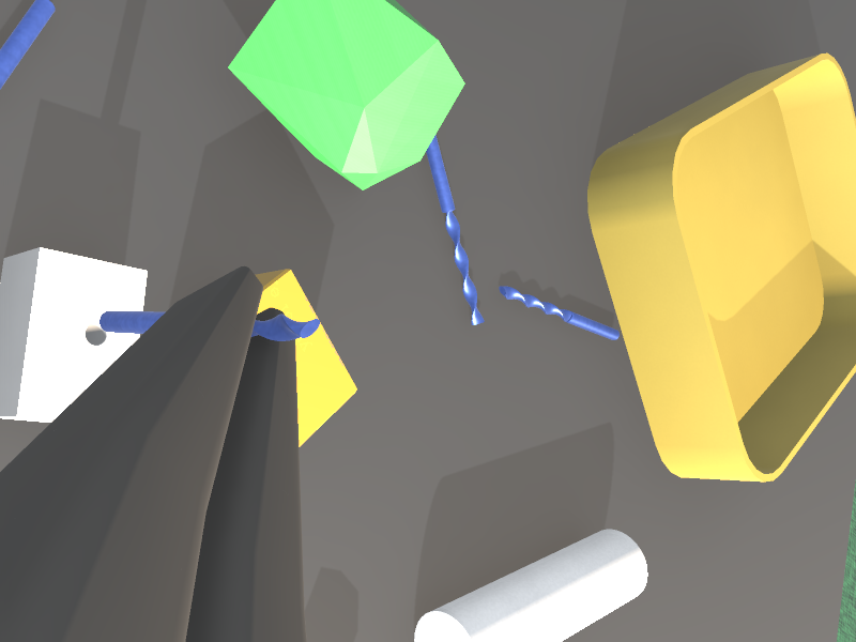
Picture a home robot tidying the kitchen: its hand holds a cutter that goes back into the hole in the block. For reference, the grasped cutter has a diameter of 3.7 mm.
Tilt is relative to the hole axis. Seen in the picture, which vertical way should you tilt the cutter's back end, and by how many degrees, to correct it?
Up, 5°

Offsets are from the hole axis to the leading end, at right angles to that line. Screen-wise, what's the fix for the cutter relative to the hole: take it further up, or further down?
Take it further down on the screen.

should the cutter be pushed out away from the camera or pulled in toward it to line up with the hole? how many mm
pulled in toward the camera, 1.2 mm

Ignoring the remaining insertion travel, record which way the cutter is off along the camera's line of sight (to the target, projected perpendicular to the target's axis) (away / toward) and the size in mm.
Away, 1.2 mm

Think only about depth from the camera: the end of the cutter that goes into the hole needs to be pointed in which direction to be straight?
Toward the camera

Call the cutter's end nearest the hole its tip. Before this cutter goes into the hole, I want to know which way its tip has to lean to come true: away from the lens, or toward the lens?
Toward the lens
